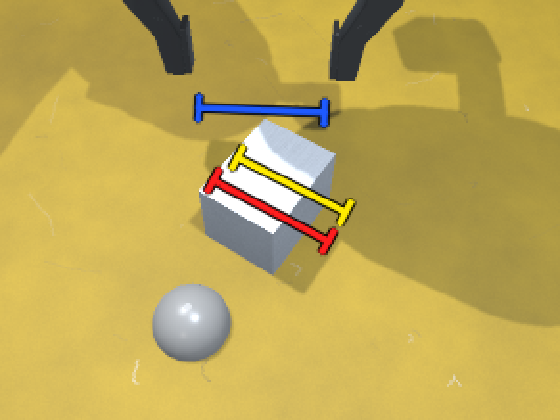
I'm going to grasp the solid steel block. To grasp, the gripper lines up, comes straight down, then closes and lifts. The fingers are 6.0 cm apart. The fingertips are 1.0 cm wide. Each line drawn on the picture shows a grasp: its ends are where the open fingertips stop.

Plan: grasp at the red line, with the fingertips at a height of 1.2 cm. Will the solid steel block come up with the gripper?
Yes
